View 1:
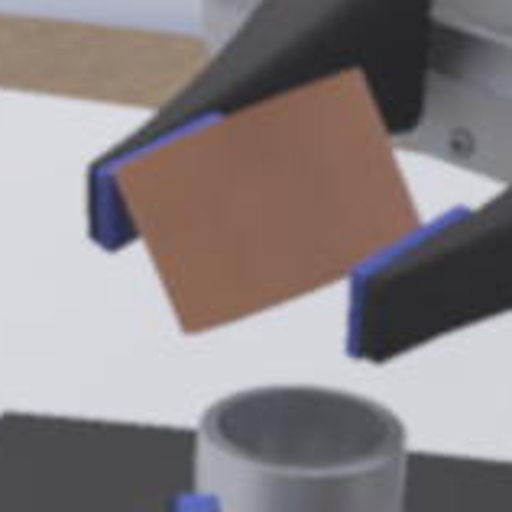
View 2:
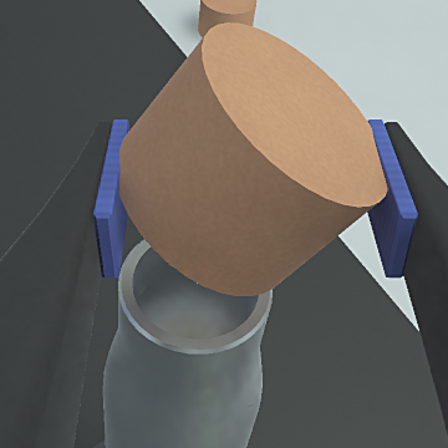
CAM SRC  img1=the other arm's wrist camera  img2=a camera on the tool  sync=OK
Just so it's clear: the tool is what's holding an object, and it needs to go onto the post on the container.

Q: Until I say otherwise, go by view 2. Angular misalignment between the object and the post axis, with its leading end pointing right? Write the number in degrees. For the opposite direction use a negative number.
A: -29
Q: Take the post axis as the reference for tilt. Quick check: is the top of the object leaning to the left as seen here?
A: No.
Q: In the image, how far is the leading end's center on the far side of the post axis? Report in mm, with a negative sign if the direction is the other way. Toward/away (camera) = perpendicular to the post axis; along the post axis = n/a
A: 1.0
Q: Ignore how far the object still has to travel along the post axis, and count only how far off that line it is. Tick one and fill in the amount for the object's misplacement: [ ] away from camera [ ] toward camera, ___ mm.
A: Away from camera, 1.0 mm
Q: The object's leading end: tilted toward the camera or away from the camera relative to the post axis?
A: toward
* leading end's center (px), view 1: (305, 285)
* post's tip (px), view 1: (302, 424)
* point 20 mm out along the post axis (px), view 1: (310, 281)
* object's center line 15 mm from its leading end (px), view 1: (259, 175)
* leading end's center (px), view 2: (206, 204)
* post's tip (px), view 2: (196, 282)
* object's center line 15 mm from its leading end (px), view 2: (266, 144)
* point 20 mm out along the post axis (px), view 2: (206, 207)
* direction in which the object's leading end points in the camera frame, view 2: [-0.57, 0.60, 0.55]
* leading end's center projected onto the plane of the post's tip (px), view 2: (196, 277)
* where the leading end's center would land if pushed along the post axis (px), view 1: (297, 427)
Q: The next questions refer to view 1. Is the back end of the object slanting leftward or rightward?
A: It slants leftward.
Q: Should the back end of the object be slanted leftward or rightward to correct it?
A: It should be slanted rightward.
